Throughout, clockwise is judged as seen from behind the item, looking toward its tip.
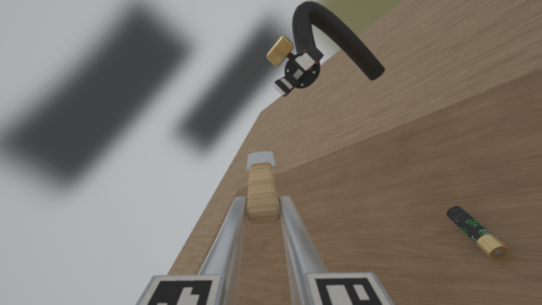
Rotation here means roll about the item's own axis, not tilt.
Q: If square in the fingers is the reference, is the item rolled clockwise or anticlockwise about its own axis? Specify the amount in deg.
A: anticlockwise, 6°
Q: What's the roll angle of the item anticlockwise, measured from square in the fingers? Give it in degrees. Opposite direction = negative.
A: 6
